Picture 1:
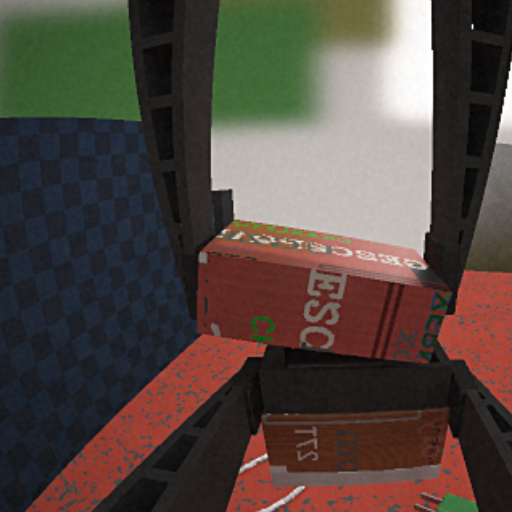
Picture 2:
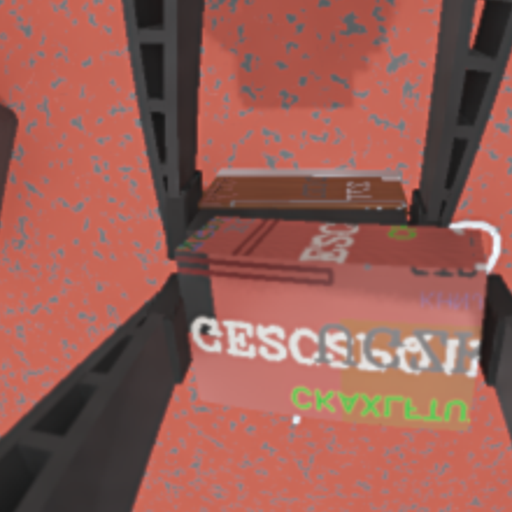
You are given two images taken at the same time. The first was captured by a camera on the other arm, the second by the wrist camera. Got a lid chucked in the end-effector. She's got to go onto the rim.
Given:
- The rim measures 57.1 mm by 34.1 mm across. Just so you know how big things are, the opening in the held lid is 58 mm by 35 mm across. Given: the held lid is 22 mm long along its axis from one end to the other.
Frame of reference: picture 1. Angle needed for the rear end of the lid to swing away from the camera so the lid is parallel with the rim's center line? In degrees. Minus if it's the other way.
+3
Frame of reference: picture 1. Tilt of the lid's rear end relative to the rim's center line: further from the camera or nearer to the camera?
nearer
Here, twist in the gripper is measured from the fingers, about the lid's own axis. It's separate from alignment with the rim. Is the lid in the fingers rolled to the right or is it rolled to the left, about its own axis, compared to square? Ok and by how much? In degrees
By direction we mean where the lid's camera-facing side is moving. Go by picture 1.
1° right
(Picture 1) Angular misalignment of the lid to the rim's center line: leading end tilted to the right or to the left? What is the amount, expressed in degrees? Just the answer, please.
11° left
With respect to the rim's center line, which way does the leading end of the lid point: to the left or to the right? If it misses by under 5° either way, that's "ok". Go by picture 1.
left
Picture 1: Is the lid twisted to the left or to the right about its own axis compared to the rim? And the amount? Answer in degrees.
2° right
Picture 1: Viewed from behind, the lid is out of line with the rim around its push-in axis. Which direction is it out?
Counterclockwise
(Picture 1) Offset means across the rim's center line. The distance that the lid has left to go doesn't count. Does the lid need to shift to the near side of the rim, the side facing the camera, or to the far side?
far
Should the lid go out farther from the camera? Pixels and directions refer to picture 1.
Yes
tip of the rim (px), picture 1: (353, 342)
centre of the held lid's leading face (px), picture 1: (315, 317)
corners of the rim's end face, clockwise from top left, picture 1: (273, 322), (425, 319), (452, 365), (258, 370)
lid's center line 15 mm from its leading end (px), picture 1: (323, 271)
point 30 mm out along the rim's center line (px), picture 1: (354, 252)
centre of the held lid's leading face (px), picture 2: (343, 299)
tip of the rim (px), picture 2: (298, 290)
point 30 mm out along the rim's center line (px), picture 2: (287, 360)
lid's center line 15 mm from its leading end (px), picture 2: (330, 331)
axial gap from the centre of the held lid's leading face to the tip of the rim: 10.9 mm
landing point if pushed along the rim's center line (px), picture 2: (343, 277)
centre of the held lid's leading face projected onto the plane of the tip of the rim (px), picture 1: (316, 349)
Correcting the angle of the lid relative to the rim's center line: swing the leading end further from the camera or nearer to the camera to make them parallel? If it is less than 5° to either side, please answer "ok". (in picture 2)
ok
